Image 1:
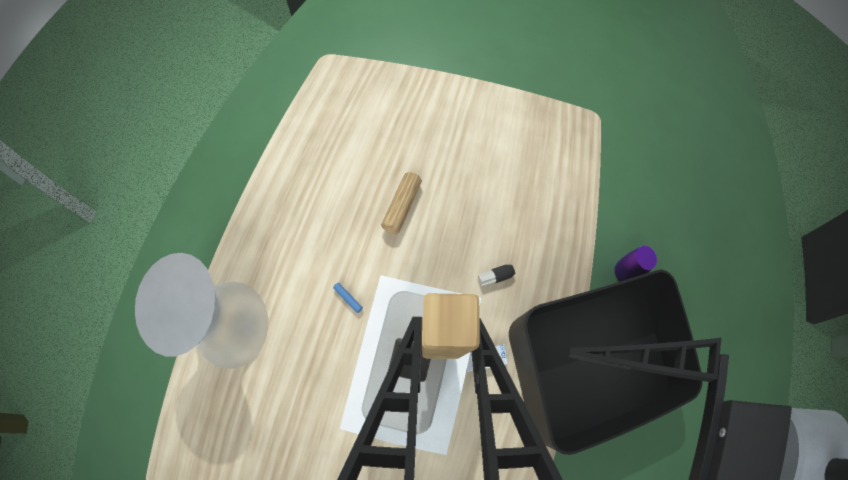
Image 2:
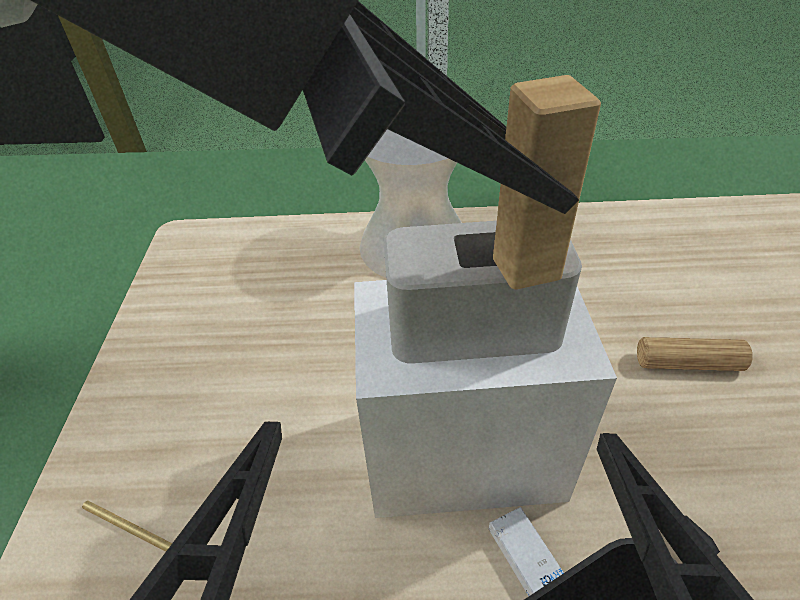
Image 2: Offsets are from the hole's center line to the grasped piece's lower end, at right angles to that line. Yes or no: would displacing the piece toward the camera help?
No
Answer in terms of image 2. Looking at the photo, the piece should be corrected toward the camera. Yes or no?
No
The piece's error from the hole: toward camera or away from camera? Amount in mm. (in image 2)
Toward camera, 9 mm.
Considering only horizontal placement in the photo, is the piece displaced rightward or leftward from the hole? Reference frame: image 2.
It's displaced rightward.
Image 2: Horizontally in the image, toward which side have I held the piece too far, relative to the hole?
The right.
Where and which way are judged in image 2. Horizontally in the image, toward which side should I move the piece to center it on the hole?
The left.
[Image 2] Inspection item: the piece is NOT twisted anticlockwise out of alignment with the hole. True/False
False
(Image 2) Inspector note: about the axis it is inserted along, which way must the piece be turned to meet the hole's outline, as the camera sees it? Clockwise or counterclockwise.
clockwise
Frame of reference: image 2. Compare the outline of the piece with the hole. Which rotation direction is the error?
Counterclockwise
